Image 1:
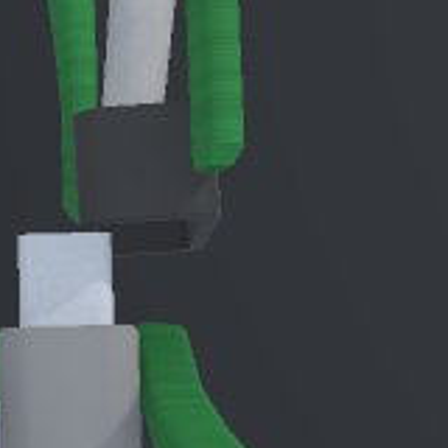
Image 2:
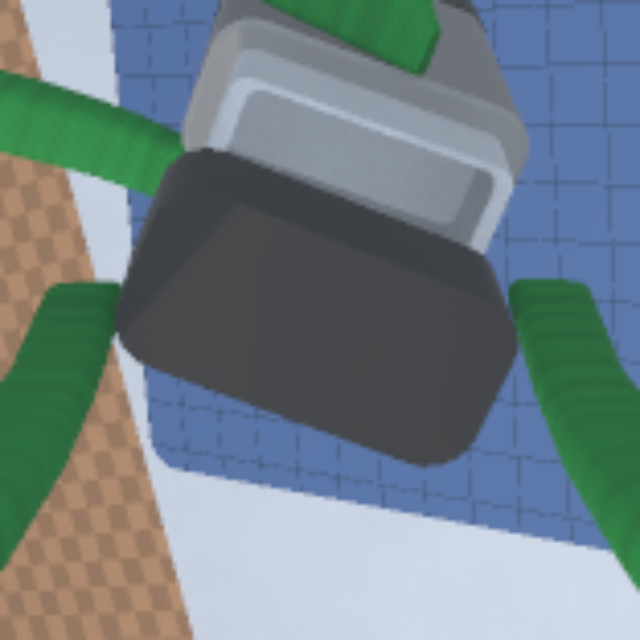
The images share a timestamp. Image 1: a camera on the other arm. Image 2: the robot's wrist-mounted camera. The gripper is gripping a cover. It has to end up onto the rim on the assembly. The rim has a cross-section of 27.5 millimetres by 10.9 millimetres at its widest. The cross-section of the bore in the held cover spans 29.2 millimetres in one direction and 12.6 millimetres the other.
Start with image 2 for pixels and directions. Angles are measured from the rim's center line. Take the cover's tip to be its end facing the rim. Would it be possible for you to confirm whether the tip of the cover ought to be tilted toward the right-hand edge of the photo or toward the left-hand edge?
It ought to be tilted toward the right-hand edge.
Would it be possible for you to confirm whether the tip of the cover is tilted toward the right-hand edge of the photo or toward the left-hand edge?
It is tilted toward the left-hand edge.
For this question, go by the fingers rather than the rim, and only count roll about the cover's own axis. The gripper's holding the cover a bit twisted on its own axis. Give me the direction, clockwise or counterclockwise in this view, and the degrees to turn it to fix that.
Counterclockwise, 23°
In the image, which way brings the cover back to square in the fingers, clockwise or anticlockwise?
anticlockwise
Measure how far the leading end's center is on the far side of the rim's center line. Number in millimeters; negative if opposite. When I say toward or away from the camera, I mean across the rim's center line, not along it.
9.6
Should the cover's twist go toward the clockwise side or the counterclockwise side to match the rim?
counterclockwise
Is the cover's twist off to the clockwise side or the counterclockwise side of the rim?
clockwise
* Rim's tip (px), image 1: (65, 246)
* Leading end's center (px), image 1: (146, 239)
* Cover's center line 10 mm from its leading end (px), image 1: (141, 162)
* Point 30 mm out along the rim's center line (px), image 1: (59, 20)
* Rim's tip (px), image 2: (357, 177)
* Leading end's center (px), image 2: (313, 277)
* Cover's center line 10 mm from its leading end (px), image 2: (316, 318)
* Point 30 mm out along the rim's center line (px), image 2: (364, 309)
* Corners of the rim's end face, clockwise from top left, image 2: (235, 72), (519, 175), (473, 278), (196, 180)
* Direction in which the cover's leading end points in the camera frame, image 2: [0.00, -0.33, 0.94]
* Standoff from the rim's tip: 0.6 mm
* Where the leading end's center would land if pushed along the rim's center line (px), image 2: (313, 275)
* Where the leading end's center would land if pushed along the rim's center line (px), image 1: (146, 244)
